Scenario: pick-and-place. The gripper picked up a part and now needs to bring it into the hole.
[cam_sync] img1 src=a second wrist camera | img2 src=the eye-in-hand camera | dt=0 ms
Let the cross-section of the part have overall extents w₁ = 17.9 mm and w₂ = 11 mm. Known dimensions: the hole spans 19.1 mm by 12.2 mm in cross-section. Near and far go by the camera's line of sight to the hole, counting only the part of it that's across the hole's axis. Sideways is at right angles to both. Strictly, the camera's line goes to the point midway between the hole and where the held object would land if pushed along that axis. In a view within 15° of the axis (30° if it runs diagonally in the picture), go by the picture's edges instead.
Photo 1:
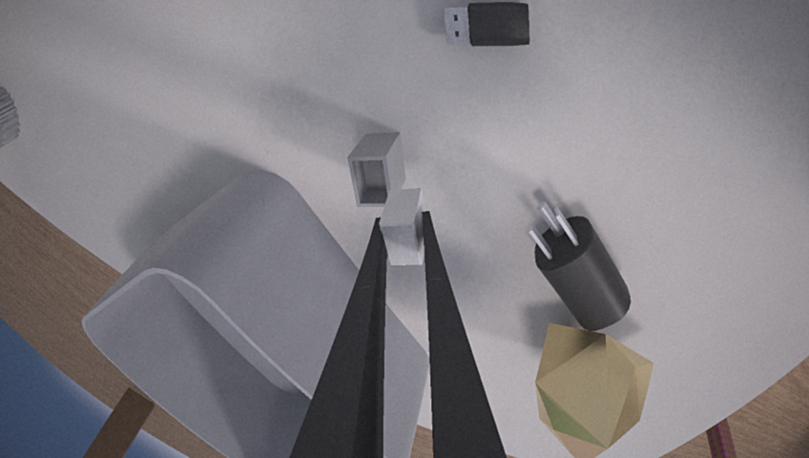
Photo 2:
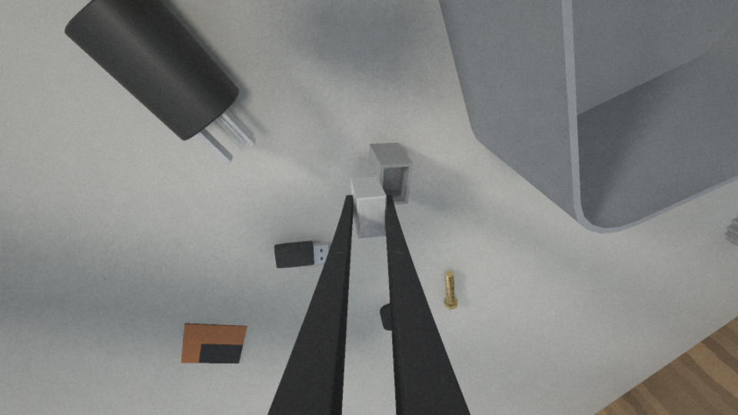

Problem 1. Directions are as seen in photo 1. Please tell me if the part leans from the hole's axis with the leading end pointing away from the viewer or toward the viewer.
Toward
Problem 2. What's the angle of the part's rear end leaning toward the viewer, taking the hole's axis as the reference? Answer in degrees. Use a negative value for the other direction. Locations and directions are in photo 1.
-4
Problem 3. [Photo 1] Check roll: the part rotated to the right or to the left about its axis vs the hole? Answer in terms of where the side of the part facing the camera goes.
Left
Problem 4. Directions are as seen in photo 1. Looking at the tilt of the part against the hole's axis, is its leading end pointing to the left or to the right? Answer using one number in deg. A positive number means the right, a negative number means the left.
-5
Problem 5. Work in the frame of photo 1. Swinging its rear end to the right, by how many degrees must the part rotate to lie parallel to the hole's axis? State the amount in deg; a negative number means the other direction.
-5
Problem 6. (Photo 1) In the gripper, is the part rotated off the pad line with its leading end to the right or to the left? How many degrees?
10° right
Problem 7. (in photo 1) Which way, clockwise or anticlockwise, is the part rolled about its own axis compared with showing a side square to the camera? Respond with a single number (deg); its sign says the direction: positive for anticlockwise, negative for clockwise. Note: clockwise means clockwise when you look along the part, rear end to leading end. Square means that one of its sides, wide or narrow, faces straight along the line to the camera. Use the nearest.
+20
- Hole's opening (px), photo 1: (370, 182)
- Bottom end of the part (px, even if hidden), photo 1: (409, 208)
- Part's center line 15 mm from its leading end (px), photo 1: (403, 235)
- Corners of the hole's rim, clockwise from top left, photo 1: (351, 161), (382, 160), (388, 203), (360, 203)
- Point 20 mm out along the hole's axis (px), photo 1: (355, 209)
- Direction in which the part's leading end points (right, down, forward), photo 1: [0.15, -0.63, 0.76]
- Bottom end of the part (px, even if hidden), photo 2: (364, 195)
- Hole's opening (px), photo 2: (395, 185)
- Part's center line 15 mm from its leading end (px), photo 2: (369, 212)
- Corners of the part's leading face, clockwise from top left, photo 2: (351, 179), (375, 177), (375, 211), (353, 213)
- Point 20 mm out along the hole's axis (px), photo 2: (407, 207)
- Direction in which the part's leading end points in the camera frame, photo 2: [-0.17, -0.46, 0.87]
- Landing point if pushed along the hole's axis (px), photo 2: (358, 181)
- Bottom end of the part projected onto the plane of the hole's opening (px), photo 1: (416, 190)
